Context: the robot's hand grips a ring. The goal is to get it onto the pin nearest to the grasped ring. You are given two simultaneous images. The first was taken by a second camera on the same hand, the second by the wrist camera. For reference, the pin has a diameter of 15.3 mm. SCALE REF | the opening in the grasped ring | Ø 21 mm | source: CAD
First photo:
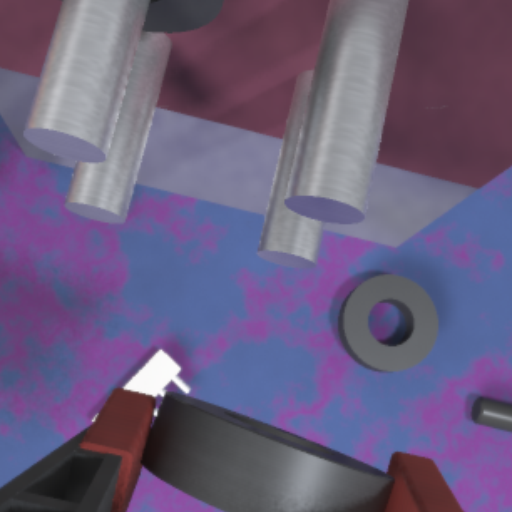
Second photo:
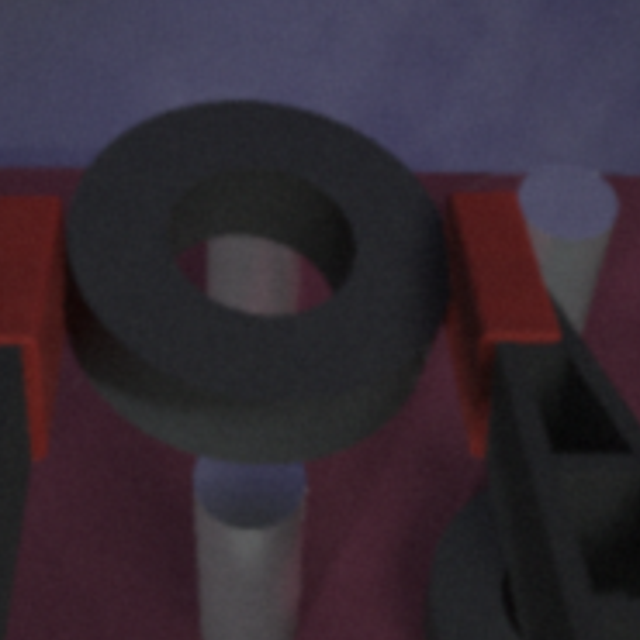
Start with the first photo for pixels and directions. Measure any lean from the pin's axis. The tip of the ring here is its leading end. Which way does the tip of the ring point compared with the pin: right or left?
Right
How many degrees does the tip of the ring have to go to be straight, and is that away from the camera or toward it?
2°, away from the camera
